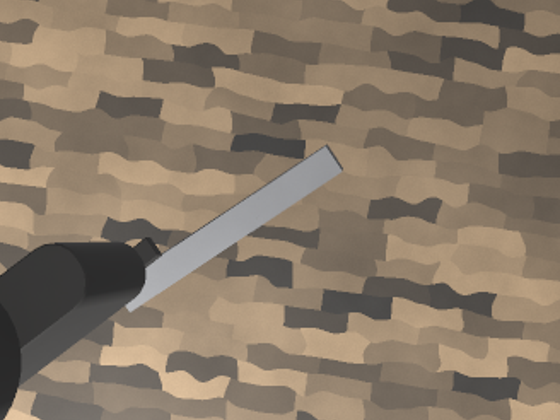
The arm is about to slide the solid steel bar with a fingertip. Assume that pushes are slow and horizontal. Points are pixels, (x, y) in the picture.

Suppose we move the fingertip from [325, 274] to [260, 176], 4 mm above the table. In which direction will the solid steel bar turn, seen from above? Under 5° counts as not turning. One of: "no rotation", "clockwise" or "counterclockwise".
counterclockwise

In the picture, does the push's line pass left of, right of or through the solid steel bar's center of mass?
Right of it

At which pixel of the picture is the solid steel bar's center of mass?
[231, 225]
